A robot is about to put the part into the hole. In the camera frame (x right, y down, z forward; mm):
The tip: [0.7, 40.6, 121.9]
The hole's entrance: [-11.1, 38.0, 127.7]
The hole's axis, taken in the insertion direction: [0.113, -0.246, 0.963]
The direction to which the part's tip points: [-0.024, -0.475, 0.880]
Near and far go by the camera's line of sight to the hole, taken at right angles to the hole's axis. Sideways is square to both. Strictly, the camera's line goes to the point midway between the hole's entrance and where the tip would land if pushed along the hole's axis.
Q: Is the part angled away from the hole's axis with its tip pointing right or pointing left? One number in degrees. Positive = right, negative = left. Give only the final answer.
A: -10.9
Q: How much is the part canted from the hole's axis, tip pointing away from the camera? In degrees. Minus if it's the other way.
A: -11.9
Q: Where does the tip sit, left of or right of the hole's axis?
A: Right
